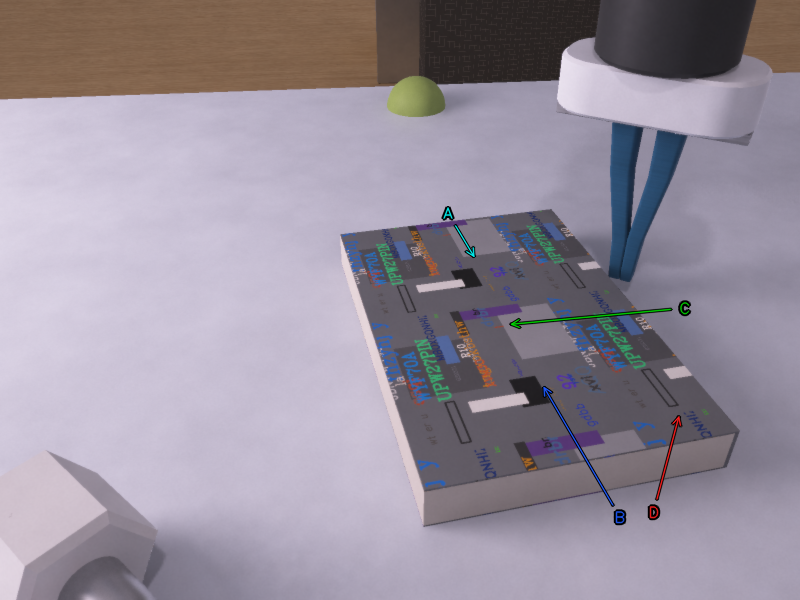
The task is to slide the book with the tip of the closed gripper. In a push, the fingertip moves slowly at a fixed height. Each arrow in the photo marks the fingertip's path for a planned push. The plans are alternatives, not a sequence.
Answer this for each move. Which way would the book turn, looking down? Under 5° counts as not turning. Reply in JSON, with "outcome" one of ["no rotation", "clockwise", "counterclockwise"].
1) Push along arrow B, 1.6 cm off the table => {"outcome": "no rotation"}
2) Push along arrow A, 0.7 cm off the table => {"outcome": "no rotation"}
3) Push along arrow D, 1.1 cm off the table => {"outcome": "counterclockwise"}
